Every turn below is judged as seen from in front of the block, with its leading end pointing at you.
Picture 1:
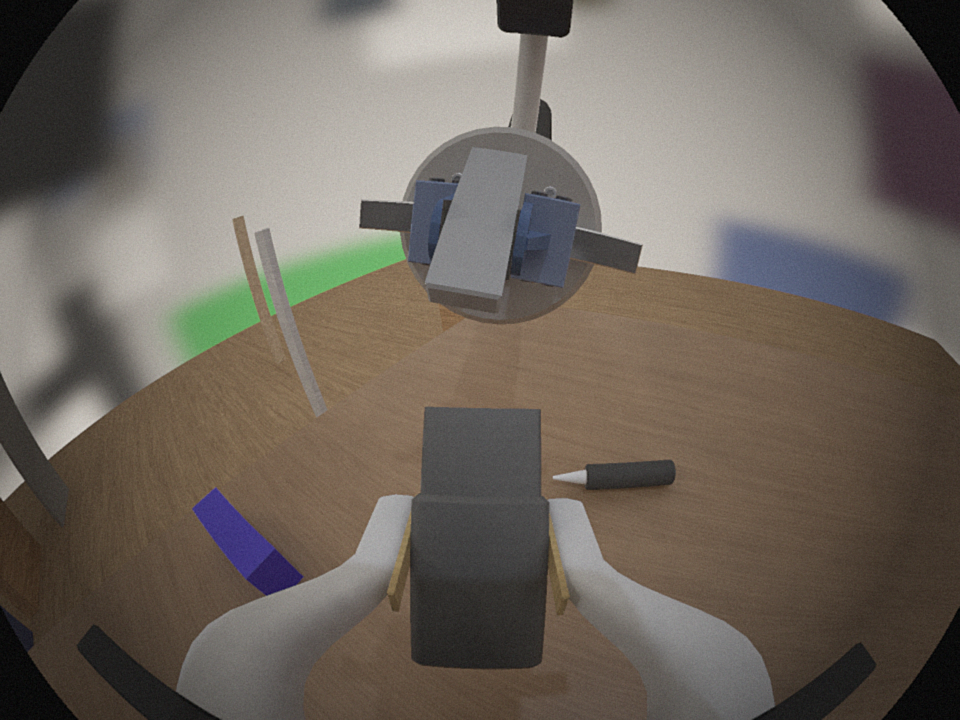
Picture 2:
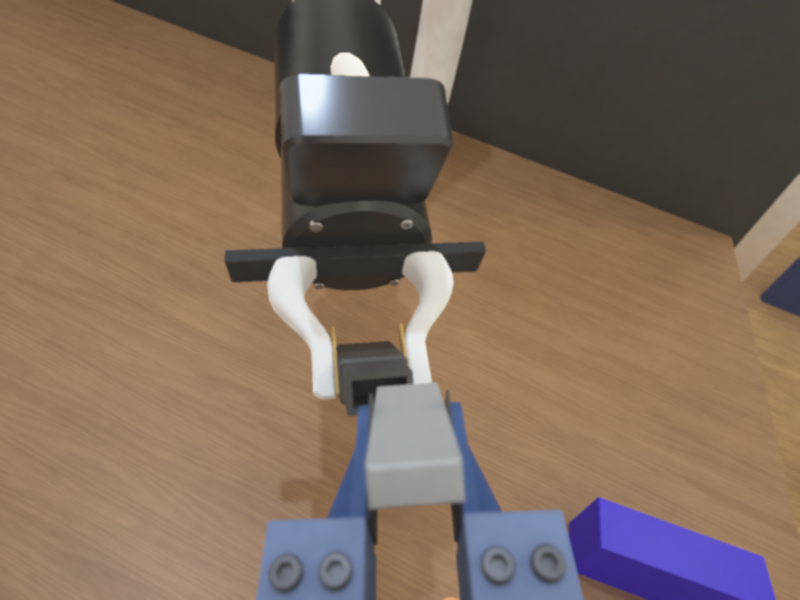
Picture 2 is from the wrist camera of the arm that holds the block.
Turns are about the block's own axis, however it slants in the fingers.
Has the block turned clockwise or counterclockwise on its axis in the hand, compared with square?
Clockwise
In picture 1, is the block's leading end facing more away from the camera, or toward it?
Toward
